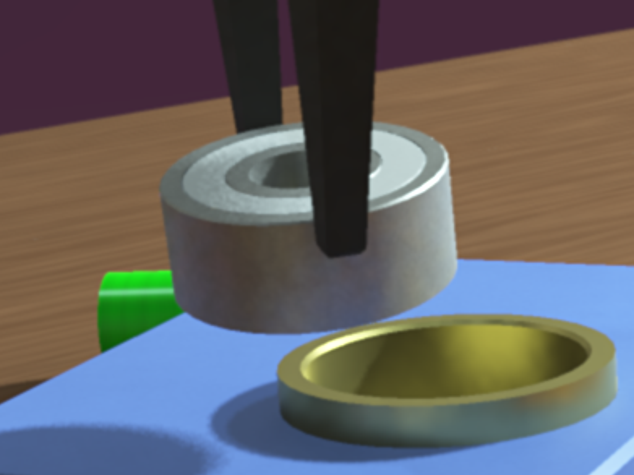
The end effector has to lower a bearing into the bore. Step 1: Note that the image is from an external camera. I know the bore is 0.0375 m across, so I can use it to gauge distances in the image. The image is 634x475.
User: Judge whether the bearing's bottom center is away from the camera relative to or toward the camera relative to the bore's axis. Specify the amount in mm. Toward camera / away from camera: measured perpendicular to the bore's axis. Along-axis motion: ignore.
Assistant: Toward, 3.8 mm

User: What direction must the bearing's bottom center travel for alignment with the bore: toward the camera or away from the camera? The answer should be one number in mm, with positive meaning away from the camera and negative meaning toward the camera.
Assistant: 3.8

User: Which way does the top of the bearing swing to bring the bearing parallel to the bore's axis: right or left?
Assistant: Right

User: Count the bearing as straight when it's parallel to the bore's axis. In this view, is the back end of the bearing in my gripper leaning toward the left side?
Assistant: Yes

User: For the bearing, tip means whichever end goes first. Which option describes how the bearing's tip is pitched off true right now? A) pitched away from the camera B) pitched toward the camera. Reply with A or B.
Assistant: A

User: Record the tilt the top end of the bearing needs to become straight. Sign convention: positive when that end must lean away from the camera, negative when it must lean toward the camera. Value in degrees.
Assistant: 9°

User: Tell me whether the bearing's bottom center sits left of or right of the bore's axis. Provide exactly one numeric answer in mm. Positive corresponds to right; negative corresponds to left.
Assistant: -16.3

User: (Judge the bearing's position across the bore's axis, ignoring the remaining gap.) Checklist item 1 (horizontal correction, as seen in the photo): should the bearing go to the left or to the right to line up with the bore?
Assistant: Right

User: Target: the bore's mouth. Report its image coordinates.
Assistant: (445, 356)

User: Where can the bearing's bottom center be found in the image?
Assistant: (315, 275)

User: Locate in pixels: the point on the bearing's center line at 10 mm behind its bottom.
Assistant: (307, 203)

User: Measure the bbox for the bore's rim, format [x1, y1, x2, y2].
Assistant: [305, 320, 586, 397]

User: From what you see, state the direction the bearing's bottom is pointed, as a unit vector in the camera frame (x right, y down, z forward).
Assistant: [0.09, 0.91, 0.41]

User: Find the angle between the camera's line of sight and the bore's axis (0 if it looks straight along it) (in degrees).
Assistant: 75°

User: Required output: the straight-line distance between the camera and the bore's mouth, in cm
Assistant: 31.7 cm

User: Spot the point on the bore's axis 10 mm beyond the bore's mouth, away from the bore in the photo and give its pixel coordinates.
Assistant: (441, 283)

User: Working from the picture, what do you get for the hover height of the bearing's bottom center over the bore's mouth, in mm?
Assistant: 13.2 mm

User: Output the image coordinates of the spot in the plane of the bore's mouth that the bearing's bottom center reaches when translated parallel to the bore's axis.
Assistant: (323, 373)
